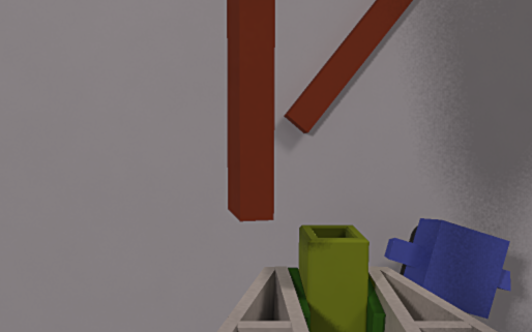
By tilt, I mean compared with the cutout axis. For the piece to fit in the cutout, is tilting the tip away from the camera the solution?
No
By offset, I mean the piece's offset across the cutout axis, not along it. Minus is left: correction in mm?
11.1 mm
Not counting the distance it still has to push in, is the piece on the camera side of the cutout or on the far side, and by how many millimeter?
On the camera side, 22.6 mm.
